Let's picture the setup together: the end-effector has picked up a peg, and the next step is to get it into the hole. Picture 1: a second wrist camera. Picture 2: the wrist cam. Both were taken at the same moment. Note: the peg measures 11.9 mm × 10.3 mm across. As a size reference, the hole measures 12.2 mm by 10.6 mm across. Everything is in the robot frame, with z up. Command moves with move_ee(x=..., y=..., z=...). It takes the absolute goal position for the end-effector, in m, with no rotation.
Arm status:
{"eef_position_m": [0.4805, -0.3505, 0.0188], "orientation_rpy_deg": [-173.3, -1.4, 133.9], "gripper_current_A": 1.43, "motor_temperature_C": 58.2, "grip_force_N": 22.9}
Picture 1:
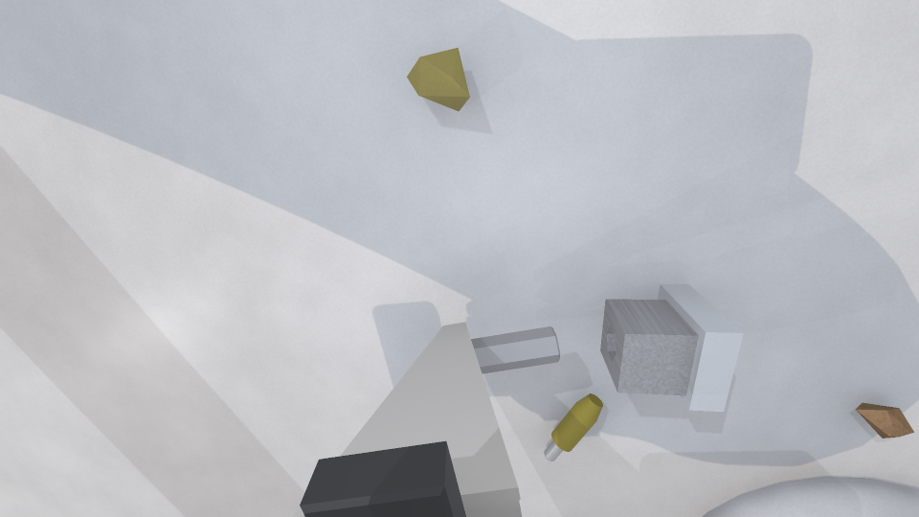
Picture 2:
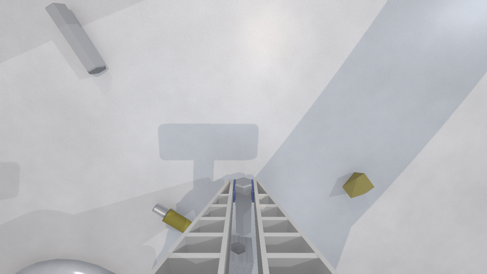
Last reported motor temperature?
58.2 C
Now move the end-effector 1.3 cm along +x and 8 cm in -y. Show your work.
Now at [0.4805, -0.3505, 0.0188]
Move by [0.0130, -0.0800, 0.0000]
x: 0.4805 + 0.0130 = 0.4935
y: -0.3505 - 0.0800 = -0.4305
z: 0.0188 + 0.0000 = 0.0188
=> move_ee(x=0.4935, y=-0.4305, z=0.0188)
